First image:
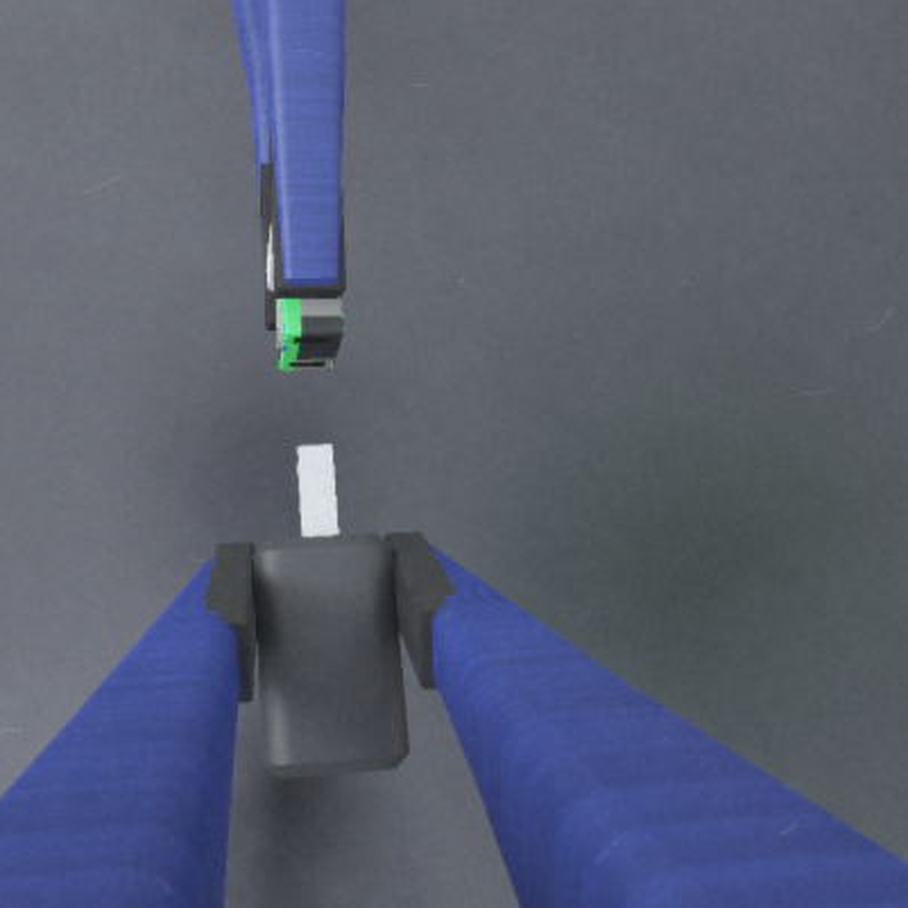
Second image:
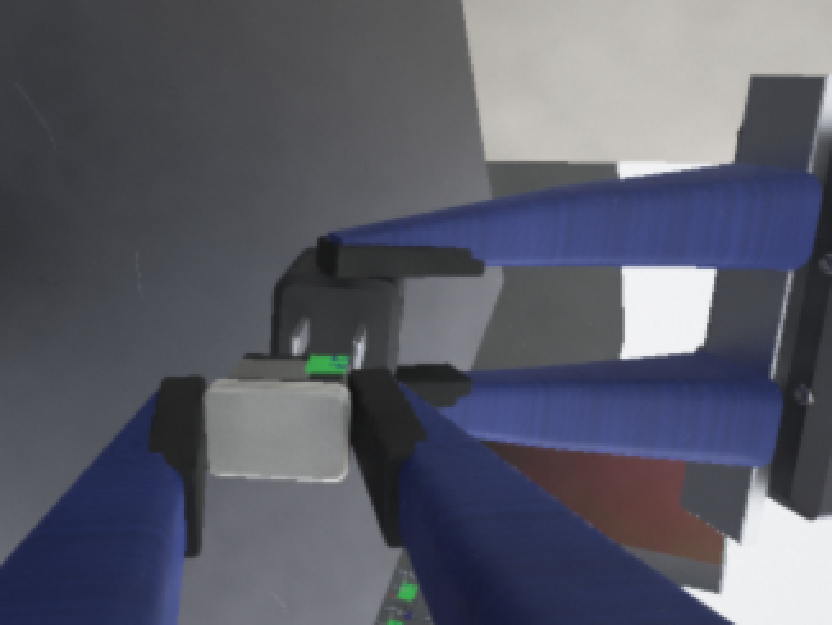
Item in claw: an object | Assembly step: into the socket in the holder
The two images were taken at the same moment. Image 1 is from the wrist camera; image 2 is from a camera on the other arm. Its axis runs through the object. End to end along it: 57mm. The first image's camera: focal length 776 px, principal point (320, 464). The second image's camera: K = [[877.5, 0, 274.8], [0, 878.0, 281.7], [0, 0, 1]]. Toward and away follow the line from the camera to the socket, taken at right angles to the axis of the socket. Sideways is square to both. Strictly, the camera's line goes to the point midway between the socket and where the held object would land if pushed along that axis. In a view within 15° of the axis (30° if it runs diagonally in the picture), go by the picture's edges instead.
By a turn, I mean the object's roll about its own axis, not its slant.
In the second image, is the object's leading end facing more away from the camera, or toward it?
toward
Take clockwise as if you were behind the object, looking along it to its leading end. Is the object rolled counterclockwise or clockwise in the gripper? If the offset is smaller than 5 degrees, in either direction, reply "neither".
neither
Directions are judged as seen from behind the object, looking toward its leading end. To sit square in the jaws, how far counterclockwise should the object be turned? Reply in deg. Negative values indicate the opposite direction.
0
